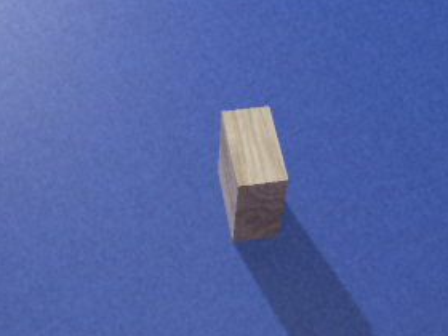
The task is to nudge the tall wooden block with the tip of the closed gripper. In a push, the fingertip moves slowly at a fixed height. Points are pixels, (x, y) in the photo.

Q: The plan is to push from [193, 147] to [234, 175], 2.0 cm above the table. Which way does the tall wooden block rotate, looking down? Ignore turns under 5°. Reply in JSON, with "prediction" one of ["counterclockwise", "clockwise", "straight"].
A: {"prediction": "clockwise"}
